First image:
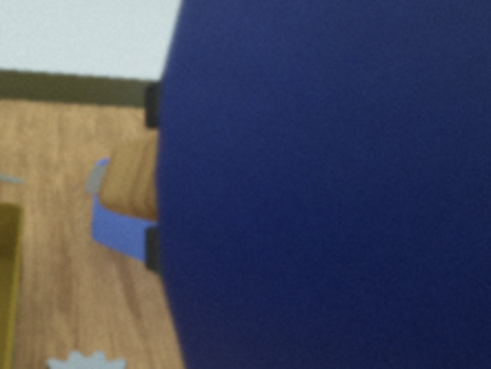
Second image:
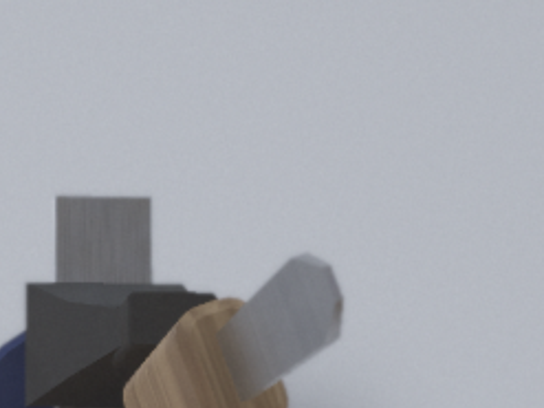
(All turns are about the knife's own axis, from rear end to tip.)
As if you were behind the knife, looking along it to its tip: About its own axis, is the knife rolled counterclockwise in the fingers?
No

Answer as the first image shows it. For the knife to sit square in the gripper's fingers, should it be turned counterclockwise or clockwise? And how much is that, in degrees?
Counterclockwise, 20°

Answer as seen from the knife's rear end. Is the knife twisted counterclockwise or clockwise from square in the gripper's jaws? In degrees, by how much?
Clockwise, 20°

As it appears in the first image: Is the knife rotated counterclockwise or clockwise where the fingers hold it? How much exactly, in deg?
Clockwise, 20°

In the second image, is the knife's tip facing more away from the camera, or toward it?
Toward
